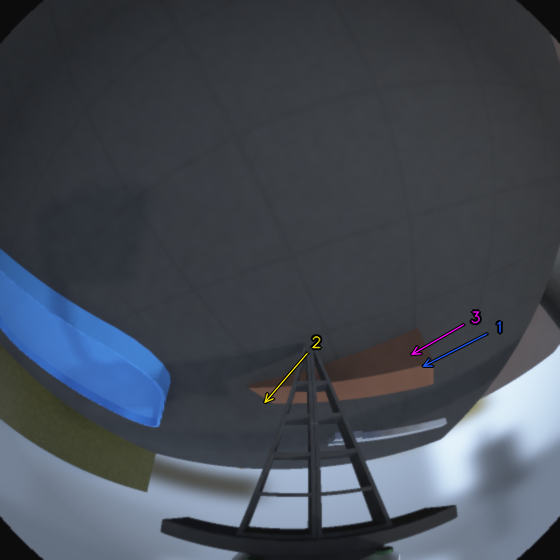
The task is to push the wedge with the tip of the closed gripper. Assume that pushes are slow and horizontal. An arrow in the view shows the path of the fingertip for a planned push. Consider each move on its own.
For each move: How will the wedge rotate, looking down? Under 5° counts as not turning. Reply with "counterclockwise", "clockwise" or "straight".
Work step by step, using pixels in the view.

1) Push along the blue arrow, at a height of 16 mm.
Center of mass: [358, 377]
Path: [486, 333] to [423, 366]
The line of the push goes through the center of mass.
That leaves almost no lever to turn it.
Answer: straight

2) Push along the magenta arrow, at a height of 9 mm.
Center of mass: [358, 377]
Path: [463, 324] to [412, 354]
The line of the push goes through the center of mass.
That leaves almost no lever to turn it.
Answer: straight
